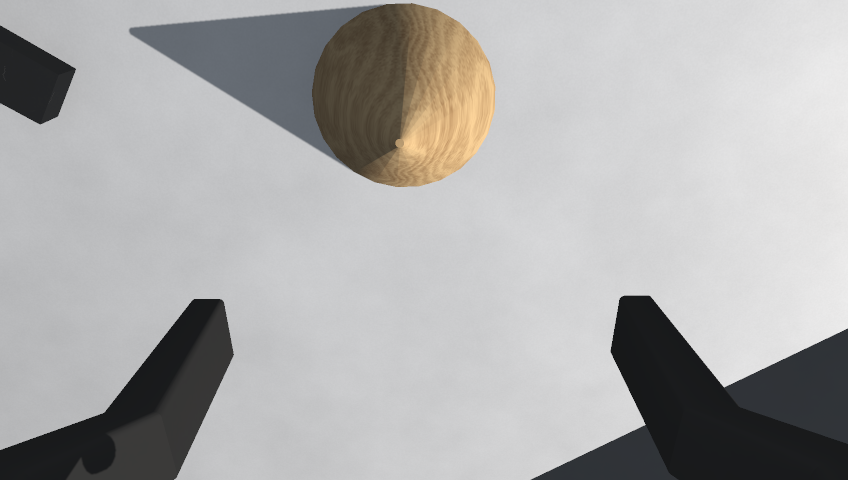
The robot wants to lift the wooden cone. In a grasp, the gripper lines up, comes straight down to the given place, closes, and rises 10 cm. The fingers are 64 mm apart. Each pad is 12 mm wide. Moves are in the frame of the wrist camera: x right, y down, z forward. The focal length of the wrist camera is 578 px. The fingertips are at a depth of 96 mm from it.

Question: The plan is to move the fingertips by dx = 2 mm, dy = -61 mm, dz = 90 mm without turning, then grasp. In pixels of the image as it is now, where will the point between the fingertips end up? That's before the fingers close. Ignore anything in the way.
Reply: [427, 94]

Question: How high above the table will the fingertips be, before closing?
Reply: 42 mm

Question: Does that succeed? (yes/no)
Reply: no

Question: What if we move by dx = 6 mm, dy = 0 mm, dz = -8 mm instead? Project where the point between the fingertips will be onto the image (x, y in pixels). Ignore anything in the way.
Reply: [462, 335]

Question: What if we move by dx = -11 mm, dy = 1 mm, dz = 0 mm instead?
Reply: [354, 333]

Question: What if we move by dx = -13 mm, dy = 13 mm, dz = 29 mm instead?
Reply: [364, 366]

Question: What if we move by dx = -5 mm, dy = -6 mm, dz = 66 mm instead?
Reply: [406, 270]

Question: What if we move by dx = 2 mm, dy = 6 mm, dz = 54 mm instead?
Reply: [430, 320]

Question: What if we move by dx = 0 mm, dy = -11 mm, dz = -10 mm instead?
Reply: [422, 264]
